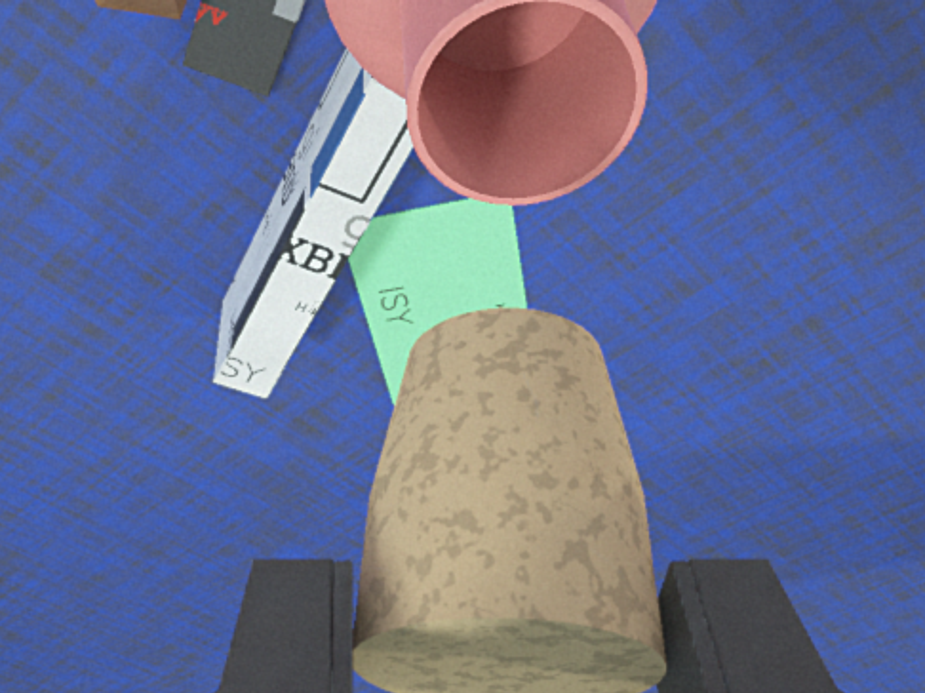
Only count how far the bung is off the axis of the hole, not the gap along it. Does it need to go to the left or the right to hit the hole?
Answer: right
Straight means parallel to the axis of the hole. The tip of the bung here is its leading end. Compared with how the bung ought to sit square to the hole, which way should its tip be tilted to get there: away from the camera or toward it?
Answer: Away from the camera
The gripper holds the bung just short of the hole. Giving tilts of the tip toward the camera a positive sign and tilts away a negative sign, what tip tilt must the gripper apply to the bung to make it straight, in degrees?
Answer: -10°
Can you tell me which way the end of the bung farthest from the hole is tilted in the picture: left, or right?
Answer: Left
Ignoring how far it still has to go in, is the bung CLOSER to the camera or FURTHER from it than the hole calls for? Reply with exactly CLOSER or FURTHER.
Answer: FURTHER
